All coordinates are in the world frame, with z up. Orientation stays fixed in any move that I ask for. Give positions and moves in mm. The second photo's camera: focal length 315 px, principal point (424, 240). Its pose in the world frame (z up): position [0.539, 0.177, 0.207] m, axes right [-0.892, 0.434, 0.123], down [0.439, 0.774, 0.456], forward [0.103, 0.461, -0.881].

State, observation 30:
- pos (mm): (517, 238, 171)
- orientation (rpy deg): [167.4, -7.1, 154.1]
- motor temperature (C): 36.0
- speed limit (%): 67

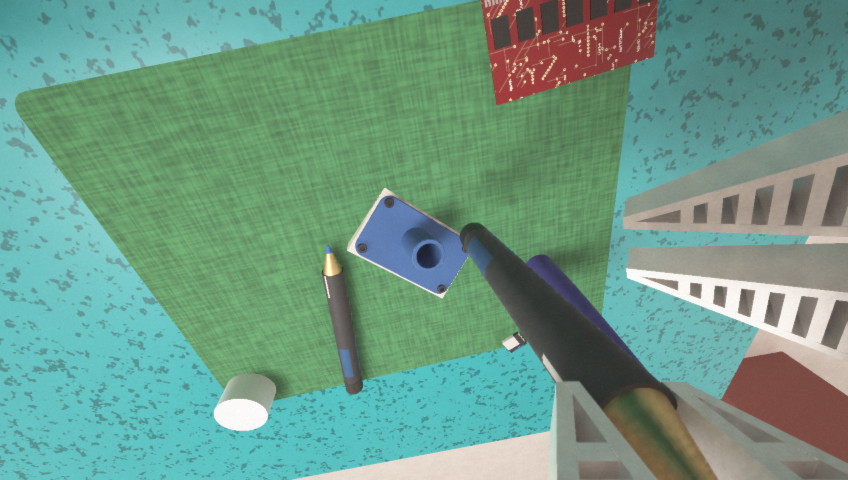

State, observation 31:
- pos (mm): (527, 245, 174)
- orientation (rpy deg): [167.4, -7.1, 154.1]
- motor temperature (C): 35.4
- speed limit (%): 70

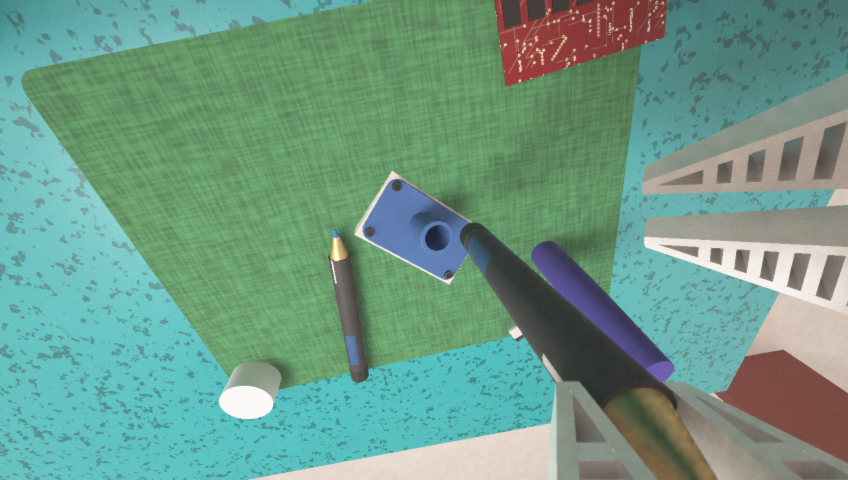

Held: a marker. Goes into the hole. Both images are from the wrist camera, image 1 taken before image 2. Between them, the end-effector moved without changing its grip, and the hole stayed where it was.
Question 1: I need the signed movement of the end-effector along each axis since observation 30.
(10, 7, 3)
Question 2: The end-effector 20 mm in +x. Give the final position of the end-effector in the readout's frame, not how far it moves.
(547, 245, 174)
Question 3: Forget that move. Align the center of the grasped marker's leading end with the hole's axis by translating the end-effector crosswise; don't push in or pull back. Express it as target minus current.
(15, -3, 3)
